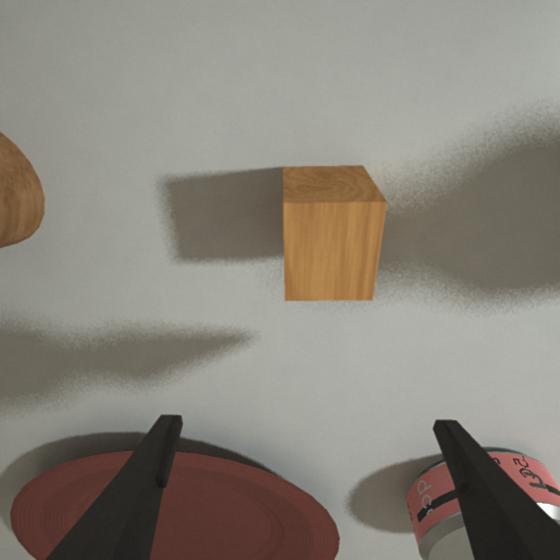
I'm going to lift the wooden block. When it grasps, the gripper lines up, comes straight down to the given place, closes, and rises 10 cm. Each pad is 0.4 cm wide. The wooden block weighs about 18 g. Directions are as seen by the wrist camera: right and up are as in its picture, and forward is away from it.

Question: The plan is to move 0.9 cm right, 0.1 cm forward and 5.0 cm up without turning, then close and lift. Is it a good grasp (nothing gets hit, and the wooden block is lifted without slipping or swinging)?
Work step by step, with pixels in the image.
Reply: Open fingertips: (214, 252) and (462, 257)
Their height above the table: 2.8 cm
Way in: clear.
The fingers overlap it by 0.7 cm from their tips.
Width at the pads: 2.6 cm
Once gripped, the pads press on it head-on.
Weight: about 18 g
Center of mass: (325, 229), 0.4 cm horizontally from the middle of where it's gripped
The pads can hold that.
Answer: Yes.

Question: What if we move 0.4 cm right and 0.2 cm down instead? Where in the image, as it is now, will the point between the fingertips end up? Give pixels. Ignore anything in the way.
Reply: (321, 427)

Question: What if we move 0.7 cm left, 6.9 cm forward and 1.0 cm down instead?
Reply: (283, 387)
